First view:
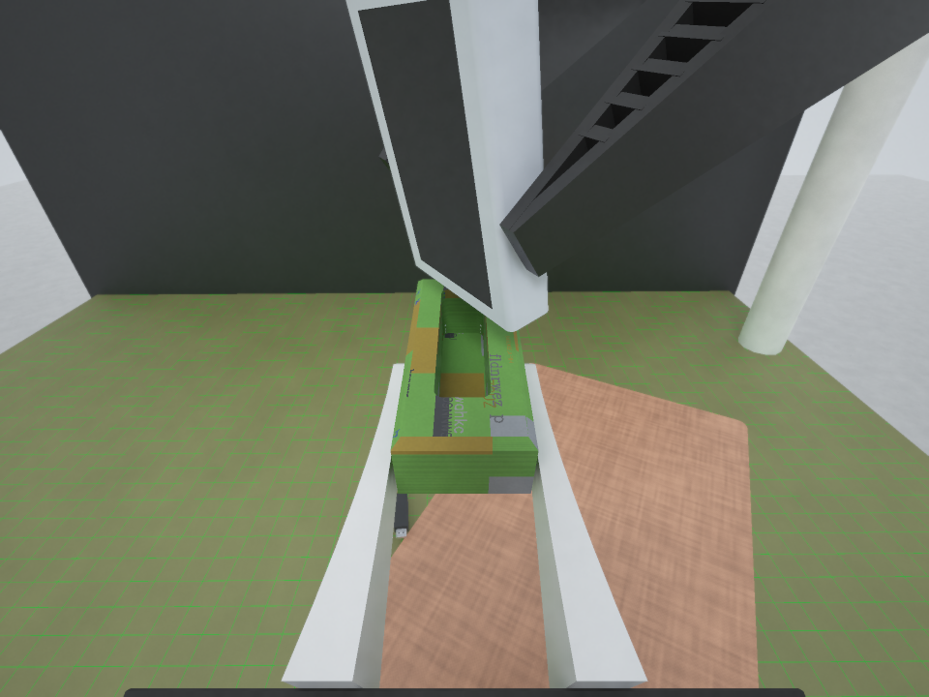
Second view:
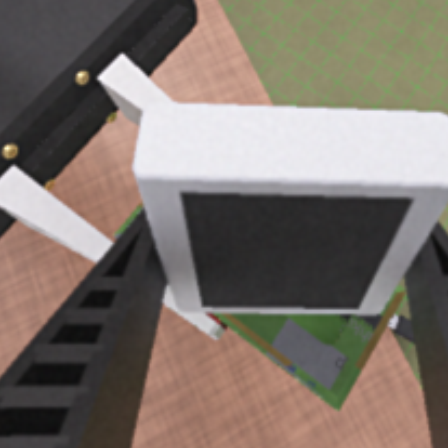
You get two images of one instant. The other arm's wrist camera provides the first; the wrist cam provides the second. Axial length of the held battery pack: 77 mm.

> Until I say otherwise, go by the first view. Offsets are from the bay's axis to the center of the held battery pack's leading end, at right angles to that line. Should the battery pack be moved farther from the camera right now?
No
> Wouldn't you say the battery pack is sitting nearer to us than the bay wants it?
No
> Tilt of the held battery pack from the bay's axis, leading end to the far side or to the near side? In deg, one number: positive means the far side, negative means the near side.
2
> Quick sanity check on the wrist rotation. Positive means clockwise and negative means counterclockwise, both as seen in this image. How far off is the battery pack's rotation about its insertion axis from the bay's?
-34°
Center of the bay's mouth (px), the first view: [462, 334]
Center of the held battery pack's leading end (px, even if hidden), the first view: [474, 285]
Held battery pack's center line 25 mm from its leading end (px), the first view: [462, 211]
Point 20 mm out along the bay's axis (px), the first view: [462, 281]
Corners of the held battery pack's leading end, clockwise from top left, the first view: [416, 265], [447, 250], [548, 311], [511, 333]
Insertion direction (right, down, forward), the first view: [0.00, 0.77, 0.64]
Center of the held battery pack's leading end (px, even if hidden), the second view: [280, 285]
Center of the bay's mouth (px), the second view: [266, 265]
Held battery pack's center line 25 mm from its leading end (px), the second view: [285, 252]
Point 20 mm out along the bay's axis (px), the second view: [263, 251]
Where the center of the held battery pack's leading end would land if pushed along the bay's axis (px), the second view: [281, 293]
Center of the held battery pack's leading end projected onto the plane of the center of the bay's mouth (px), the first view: [474, 320]
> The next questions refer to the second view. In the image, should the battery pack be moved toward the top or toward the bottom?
Top
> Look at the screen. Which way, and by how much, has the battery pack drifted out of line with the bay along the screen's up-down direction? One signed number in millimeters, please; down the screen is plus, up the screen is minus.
+7.7 mm
